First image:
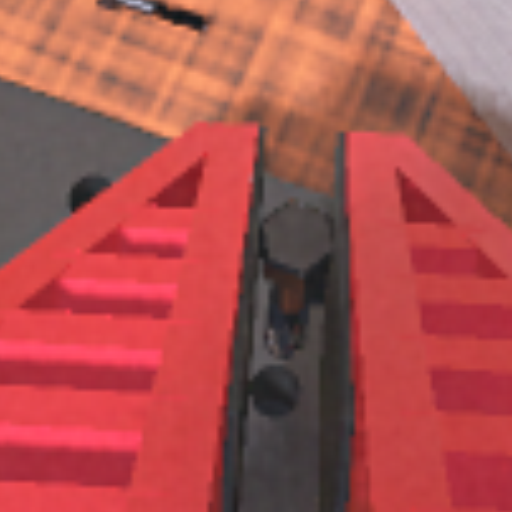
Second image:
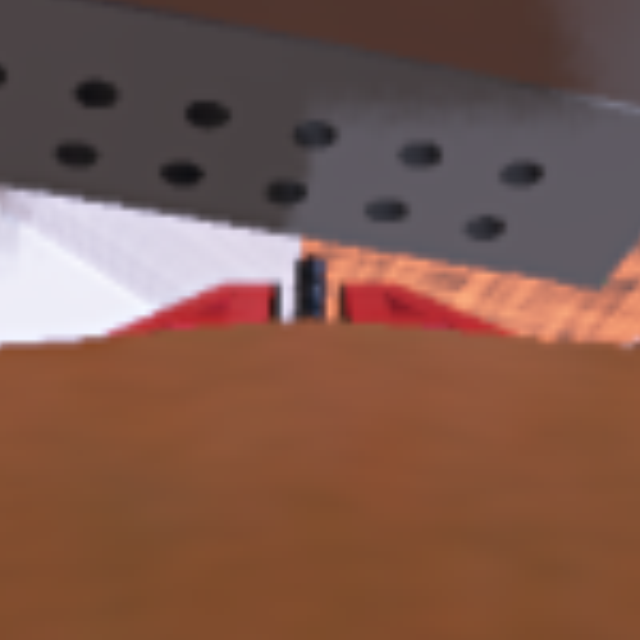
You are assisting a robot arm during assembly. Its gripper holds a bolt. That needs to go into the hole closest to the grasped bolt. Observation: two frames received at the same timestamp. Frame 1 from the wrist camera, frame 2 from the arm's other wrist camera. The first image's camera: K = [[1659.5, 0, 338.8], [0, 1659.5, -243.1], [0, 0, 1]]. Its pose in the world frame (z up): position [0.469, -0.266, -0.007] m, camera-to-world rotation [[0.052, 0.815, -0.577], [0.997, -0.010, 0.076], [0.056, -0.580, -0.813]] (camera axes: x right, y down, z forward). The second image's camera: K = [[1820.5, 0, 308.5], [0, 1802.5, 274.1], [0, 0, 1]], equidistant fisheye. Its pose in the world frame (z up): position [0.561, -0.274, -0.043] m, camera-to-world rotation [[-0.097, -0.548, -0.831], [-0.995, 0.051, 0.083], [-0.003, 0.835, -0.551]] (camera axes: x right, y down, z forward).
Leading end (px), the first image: x=284, y=339
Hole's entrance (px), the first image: x=275, y=390
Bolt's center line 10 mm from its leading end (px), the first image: x=291, y=286
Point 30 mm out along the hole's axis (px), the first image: x=286, y=265
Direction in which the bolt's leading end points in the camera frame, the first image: [-0.07, 0.63, 0.77]
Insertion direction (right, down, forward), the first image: [-0.06, 0.58, 0.81]
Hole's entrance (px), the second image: x=315, y=135
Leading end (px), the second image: x=310, y=262
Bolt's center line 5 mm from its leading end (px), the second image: x=309, y=314
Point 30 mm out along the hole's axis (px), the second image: x=314, y=429
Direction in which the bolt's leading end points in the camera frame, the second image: [0.01, -0.87, 0.50]
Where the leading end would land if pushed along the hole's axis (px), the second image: x=311, y=135
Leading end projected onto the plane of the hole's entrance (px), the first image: x=279, y=390

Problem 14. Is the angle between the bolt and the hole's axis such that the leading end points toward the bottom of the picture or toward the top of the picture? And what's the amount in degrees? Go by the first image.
4 degrees down

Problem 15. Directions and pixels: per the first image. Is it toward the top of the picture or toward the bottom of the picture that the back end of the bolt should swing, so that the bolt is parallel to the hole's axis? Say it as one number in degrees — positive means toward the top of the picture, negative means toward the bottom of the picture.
-4

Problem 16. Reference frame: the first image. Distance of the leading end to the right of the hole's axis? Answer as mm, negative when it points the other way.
0.4

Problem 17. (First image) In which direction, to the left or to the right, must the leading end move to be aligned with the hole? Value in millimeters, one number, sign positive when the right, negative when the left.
-0.4

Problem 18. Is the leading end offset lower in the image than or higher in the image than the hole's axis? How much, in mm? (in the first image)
0.0 mm
